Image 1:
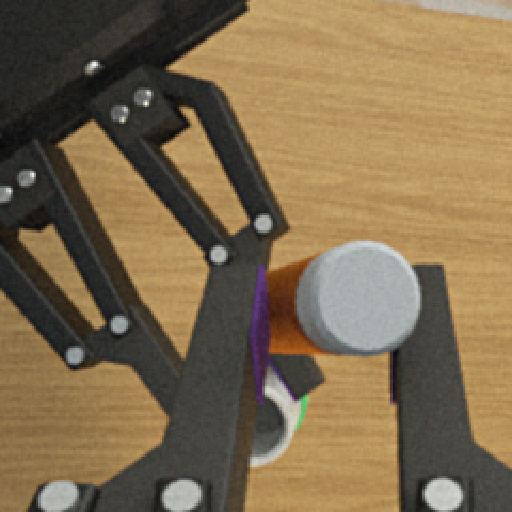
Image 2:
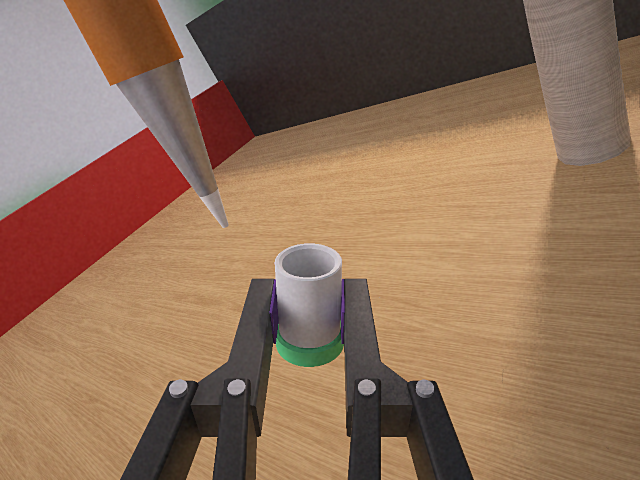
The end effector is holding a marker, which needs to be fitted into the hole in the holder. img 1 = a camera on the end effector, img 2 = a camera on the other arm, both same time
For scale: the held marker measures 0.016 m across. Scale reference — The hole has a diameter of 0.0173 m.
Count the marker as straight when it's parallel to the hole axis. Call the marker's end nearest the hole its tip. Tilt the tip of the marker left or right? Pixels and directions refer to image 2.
Left
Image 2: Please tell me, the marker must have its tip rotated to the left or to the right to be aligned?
To the left.
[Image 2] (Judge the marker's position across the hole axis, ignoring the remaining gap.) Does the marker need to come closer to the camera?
No.
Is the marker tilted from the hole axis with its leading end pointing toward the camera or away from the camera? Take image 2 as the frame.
Toward
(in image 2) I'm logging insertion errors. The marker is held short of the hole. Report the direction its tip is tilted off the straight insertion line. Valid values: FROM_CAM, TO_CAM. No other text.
TO_CAM
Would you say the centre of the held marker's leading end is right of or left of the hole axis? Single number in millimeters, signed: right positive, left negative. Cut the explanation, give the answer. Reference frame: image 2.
-22
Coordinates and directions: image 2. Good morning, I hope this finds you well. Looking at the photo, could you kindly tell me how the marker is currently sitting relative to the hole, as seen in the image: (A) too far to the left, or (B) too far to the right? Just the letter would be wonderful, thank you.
A
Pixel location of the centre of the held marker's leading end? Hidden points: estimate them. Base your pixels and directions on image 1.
(238, 317)
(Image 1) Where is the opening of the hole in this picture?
(252, 425)
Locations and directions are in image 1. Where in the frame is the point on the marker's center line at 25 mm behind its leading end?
(259, 314)
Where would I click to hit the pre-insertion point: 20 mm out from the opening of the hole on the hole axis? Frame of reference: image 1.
(241, 445)
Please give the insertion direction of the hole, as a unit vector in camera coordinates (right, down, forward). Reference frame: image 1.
[0.01, -0.01, 1.00]
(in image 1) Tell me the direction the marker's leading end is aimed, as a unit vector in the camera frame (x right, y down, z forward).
[-0.30, 0.14, 0.94]
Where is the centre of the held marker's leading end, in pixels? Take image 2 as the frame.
(225, 226)
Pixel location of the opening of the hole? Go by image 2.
(308, 260)
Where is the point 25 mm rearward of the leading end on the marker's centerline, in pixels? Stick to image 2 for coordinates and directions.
(177, 129)
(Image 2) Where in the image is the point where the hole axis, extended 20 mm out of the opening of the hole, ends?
(307, 204)
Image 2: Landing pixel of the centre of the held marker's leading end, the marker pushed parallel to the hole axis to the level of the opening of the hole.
(236, 311)
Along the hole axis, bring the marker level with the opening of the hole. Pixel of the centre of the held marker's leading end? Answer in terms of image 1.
(252, 304)
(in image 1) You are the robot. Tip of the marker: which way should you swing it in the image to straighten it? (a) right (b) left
a
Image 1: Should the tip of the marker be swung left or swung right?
It should be swung right.
